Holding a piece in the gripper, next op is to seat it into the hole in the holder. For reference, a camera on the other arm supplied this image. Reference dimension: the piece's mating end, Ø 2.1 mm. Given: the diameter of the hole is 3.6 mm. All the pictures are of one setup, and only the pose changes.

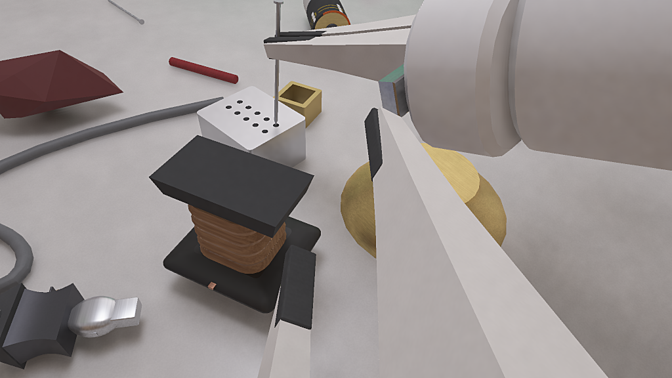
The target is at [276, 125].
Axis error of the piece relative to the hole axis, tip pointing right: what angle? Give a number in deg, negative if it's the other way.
-5

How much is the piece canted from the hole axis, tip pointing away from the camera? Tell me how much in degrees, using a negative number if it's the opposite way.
-6

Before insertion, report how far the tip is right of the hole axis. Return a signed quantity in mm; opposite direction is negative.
-0.1

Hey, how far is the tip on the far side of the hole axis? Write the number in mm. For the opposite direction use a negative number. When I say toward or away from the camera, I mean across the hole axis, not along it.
-1.0

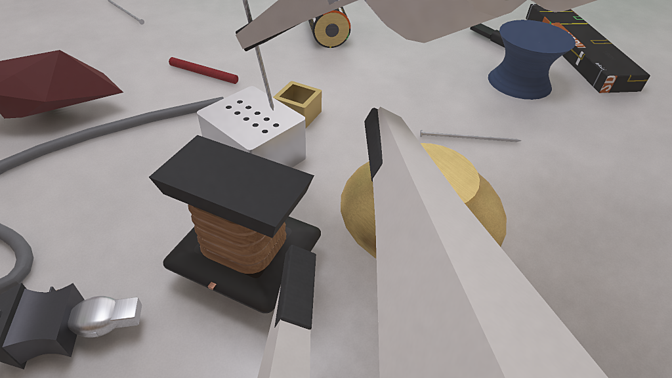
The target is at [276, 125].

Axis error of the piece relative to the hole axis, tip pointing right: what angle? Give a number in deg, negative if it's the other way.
7

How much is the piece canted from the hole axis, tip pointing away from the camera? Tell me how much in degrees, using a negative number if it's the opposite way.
7

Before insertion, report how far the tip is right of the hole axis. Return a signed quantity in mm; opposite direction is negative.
-1.0

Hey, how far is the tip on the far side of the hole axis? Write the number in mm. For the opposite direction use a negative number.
-2.5

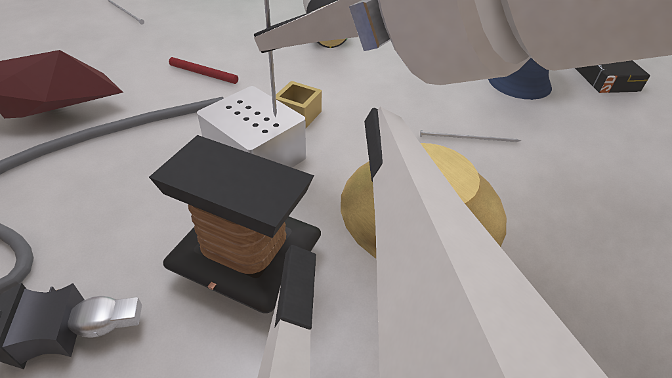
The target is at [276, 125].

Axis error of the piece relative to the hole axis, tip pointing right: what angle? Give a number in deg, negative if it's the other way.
0

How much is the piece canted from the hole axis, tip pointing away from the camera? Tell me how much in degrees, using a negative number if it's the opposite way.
0

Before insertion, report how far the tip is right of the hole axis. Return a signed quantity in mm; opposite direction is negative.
0.0

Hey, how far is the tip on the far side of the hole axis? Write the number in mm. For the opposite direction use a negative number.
0.0

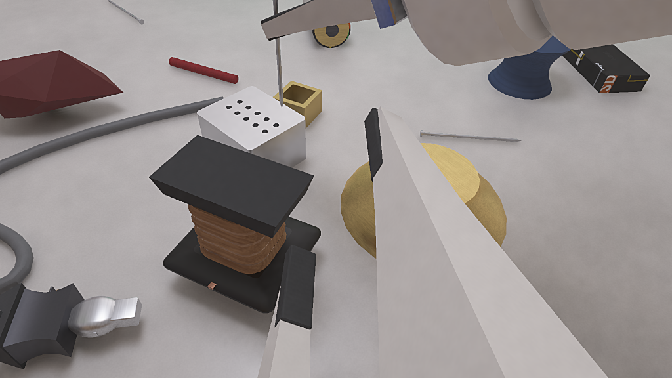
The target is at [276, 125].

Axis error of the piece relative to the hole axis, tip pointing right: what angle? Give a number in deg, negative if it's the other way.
0

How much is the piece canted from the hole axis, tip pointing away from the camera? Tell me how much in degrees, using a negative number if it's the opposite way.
0

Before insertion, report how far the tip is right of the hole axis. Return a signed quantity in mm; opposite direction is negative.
3.9

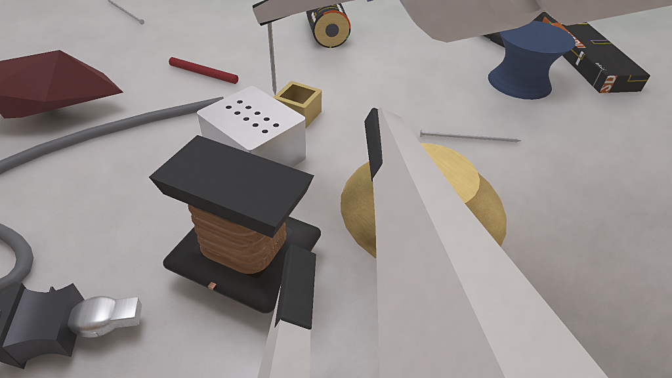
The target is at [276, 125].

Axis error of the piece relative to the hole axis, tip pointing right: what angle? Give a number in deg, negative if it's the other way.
0

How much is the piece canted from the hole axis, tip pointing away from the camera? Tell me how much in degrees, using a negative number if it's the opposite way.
0

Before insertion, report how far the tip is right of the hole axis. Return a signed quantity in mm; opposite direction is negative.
0.7

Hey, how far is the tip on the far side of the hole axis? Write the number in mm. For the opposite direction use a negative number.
3.5

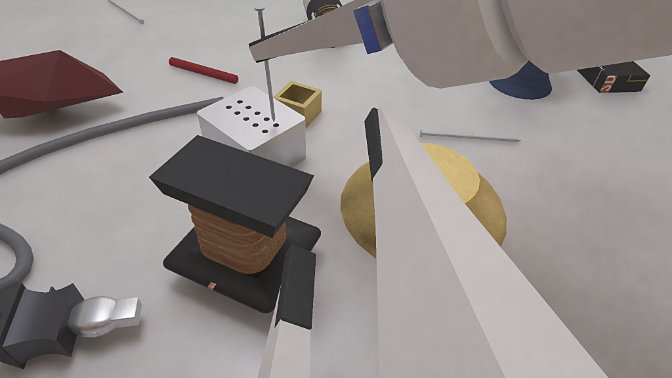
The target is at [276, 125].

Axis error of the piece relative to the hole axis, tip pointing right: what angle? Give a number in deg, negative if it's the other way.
2

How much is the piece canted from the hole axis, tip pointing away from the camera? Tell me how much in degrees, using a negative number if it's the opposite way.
3

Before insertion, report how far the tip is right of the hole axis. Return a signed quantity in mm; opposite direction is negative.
-1.0

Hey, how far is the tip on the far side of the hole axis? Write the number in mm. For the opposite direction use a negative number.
1.4

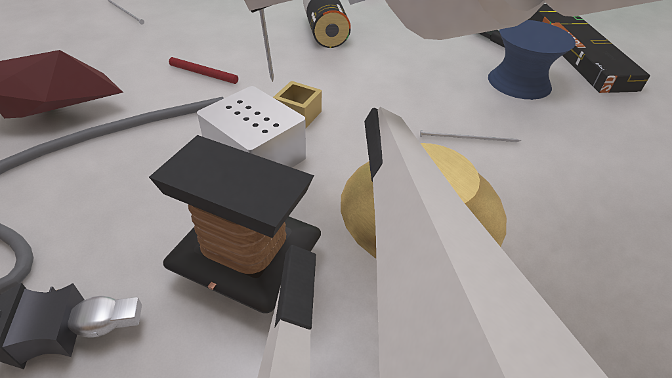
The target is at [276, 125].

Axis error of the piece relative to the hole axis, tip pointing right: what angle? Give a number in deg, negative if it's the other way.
4

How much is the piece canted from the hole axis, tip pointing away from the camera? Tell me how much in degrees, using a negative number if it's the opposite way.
5

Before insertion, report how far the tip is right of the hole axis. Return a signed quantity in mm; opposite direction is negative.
0.0

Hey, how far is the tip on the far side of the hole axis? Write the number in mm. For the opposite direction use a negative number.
1.3

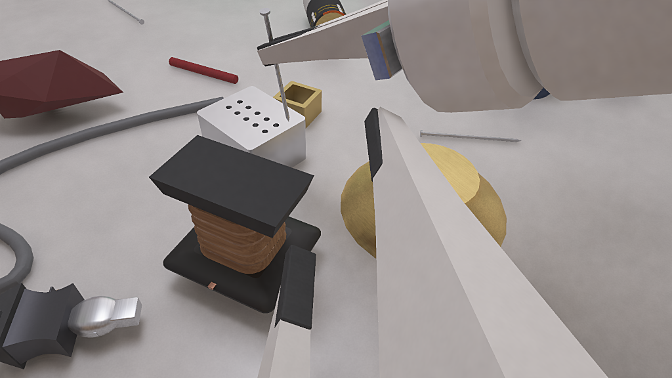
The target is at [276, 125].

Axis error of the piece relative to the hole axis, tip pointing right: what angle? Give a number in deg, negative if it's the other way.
7

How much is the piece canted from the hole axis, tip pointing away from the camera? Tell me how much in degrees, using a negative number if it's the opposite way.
7

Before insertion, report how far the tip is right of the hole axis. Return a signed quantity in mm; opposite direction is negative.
7.2

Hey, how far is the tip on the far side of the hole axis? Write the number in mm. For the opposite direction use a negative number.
-1.9
